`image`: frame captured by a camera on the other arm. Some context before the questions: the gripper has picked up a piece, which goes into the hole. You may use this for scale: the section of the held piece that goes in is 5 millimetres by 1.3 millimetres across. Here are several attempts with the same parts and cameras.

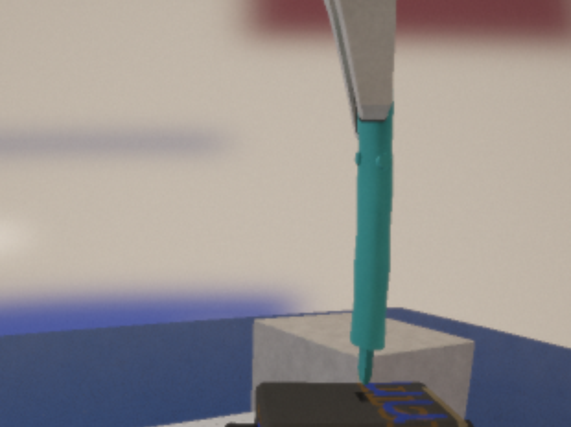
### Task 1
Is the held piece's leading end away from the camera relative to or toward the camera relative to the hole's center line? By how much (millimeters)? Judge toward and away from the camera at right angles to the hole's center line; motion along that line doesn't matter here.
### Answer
toward, 0.1 mm

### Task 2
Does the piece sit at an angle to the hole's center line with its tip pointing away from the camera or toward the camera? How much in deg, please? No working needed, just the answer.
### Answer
0°

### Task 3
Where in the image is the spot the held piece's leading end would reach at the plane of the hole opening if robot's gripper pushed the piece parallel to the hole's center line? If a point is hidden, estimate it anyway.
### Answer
(362, 396)

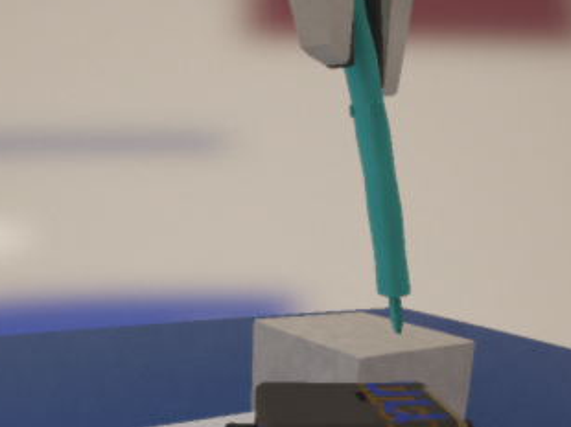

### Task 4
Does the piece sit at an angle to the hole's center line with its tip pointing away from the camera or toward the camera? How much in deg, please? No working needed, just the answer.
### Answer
away, 3°

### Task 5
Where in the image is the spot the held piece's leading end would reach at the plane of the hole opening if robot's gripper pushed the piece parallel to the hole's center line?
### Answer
(391, 396)

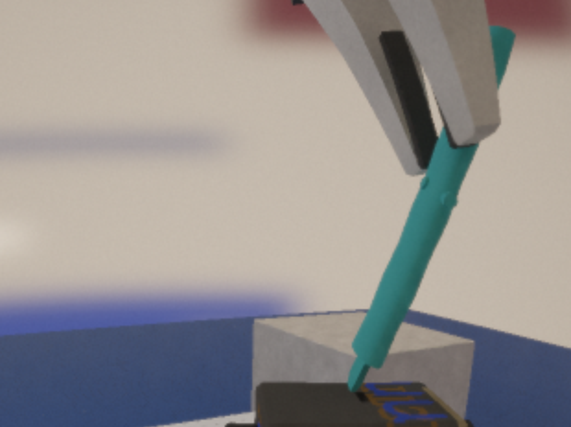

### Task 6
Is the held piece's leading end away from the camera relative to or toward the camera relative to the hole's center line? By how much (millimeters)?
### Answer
away, 2.4 mm

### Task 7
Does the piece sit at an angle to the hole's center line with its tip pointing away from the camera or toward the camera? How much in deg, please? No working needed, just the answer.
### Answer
away, 6°

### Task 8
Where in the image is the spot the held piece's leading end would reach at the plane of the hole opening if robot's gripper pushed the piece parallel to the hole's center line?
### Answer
(350, 391)

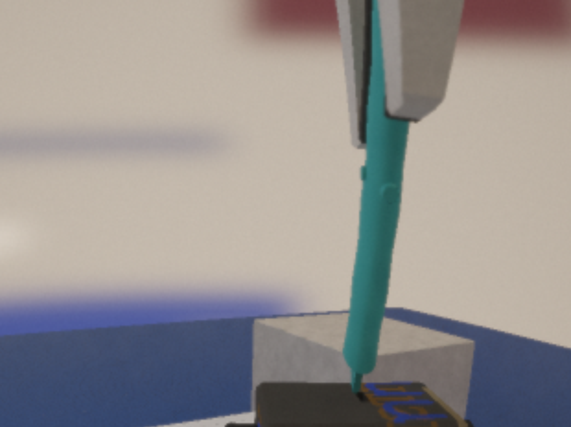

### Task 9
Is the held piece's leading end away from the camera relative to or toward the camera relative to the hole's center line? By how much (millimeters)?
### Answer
away, 0.3 mm

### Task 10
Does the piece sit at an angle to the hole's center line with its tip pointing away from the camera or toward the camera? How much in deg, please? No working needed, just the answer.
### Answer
away, 20°

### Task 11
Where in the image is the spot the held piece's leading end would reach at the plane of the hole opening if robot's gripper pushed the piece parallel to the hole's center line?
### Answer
(353, 395)

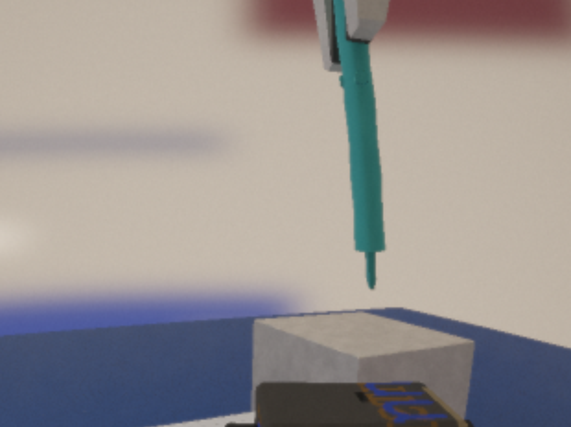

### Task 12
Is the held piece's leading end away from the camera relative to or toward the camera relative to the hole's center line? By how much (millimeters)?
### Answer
away, 7.6 mm

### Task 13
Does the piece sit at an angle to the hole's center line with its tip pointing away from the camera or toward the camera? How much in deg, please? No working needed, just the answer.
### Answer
away, 2°

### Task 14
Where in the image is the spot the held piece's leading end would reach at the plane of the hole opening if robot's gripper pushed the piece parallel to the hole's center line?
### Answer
(364, 384)

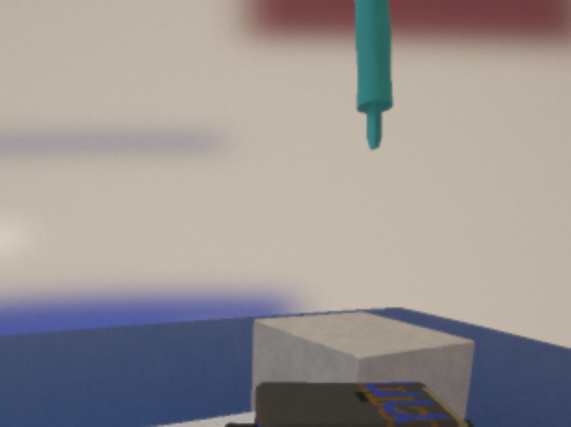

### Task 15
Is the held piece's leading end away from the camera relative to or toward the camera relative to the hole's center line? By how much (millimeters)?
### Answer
0.0 mm

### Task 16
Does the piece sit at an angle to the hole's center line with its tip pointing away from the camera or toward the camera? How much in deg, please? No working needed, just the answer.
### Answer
0°

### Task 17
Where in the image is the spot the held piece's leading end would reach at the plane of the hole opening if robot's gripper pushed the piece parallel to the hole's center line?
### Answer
(362, 396)

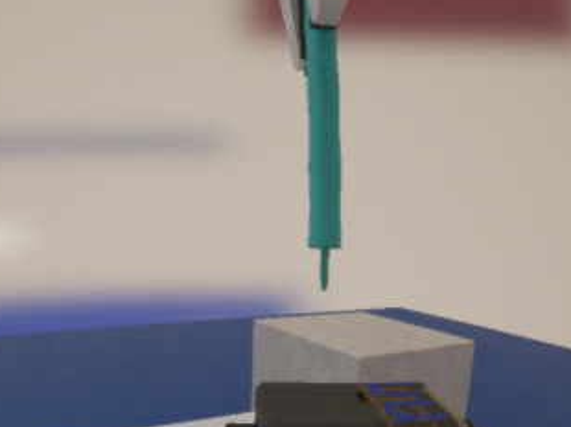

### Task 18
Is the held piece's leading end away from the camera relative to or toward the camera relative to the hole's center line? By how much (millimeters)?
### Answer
toward, 2.4 mm

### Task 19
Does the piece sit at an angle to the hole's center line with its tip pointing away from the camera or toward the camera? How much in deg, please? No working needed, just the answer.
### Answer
toward, 6°

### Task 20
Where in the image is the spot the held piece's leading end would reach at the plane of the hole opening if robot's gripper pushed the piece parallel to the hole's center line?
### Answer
(317, 397)

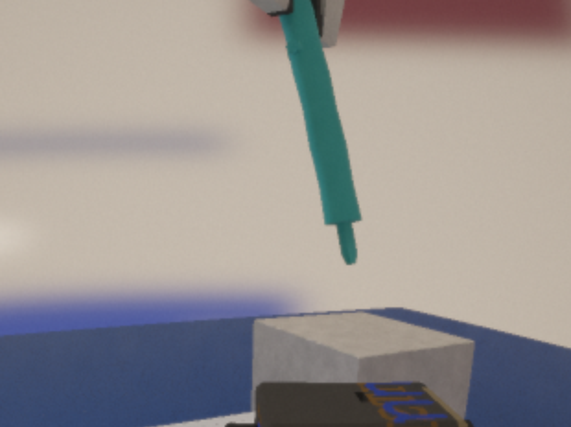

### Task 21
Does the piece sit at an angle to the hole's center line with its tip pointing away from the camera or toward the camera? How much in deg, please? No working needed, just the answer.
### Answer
toward, 3°

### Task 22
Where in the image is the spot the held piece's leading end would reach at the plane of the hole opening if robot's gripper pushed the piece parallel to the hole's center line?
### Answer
(343, 396)
